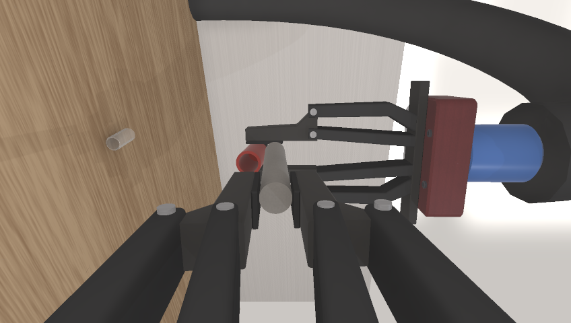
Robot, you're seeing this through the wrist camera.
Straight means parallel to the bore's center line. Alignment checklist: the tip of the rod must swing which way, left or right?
right
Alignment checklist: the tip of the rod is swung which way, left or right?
left
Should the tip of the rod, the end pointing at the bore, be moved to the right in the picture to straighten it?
Yes
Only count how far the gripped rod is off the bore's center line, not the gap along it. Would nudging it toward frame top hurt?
Yes
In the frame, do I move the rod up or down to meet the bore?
down
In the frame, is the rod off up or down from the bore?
up
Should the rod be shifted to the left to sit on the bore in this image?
Yes
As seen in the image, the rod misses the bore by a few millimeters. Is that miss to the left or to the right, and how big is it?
To the right, 17.0 mm
